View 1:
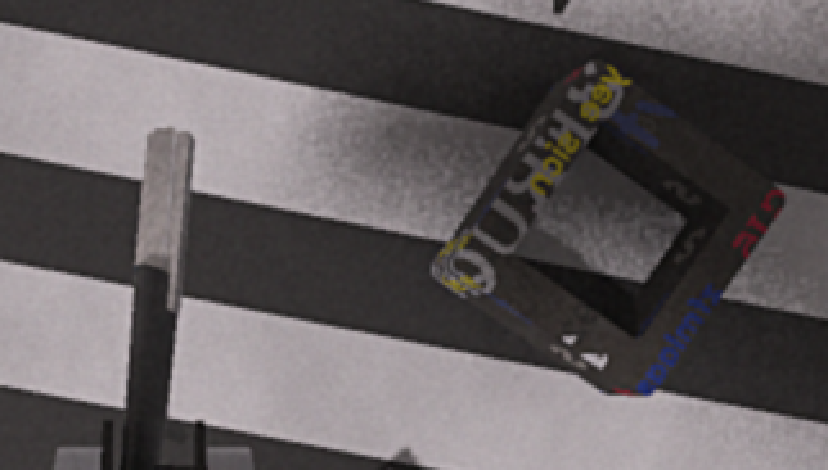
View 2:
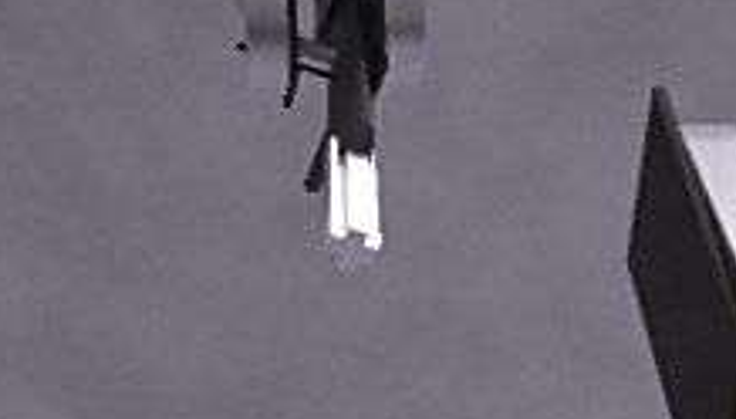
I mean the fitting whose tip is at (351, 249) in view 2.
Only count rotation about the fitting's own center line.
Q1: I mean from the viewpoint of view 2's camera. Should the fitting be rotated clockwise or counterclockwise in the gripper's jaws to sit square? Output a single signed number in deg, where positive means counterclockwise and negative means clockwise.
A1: 20
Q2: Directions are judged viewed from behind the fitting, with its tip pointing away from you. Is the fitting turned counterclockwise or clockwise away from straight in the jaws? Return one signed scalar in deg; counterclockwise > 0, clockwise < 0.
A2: 20
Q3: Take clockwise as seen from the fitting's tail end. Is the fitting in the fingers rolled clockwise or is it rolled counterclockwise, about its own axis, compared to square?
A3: Counterclockwise
